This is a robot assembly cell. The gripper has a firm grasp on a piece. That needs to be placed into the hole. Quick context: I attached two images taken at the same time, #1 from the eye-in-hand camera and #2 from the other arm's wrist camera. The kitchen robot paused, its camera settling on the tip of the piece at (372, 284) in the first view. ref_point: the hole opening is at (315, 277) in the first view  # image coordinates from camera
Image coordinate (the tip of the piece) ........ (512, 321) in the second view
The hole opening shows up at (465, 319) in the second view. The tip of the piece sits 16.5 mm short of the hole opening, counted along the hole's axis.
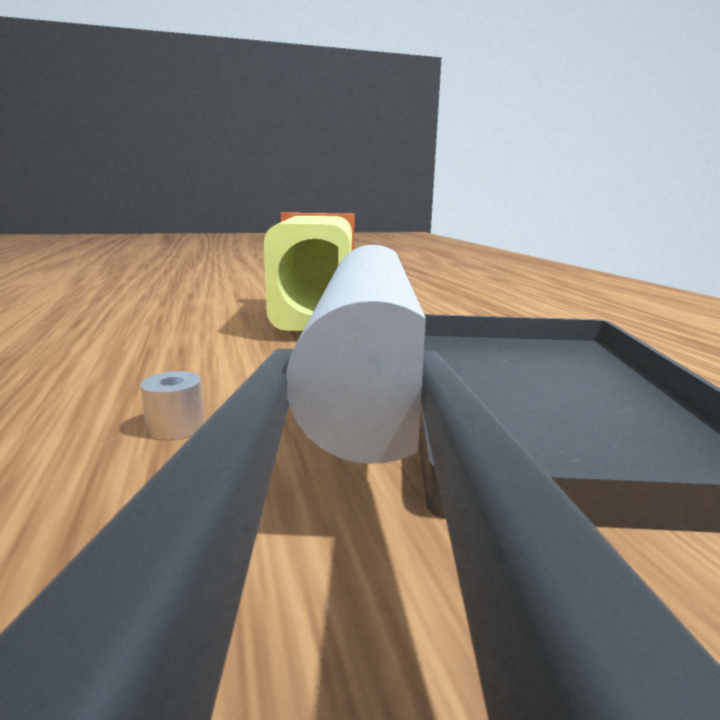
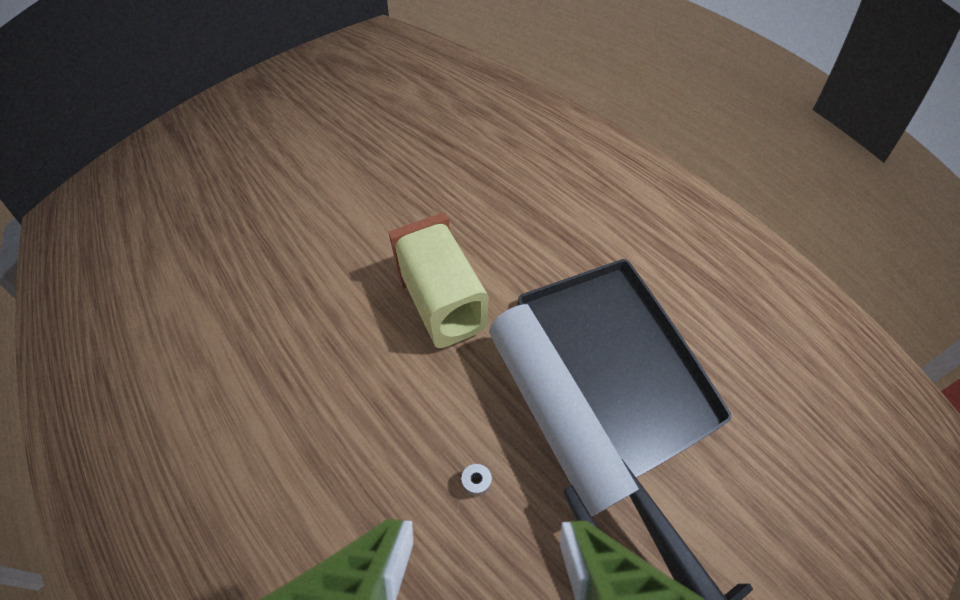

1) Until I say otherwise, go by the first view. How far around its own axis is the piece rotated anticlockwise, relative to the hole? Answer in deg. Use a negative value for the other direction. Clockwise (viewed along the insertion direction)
0
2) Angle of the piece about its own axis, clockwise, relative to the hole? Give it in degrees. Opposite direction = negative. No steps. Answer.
0
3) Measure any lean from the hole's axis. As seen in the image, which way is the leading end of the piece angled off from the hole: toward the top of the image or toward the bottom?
bottom
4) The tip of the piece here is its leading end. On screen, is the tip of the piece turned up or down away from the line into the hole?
down
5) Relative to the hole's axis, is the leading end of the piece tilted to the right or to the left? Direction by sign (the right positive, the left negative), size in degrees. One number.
2
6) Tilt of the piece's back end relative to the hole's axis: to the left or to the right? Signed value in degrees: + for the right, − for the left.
-2
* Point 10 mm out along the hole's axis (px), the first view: (313, 281)
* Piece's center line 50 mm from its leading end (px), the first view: (372, 304)
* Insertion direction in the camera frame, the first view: [0.00, -0.32, 0.95]
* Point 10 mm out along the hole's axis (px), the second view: (471, 330)
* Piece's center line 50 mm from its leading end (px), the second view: (546, 380)
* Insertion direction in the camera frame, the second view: [-0.44, -0.75, 0.49]
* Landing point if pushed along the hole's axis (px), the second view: (502, 304)
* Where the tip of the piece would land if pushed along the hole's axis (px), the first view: (371, 278)
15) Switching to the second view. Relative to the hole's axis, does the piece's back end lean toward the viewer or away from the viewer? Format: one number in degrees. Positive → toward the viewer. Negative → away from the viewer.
2
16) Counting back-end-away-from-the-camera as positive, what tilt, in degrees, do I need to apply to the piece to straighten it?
2 degrees
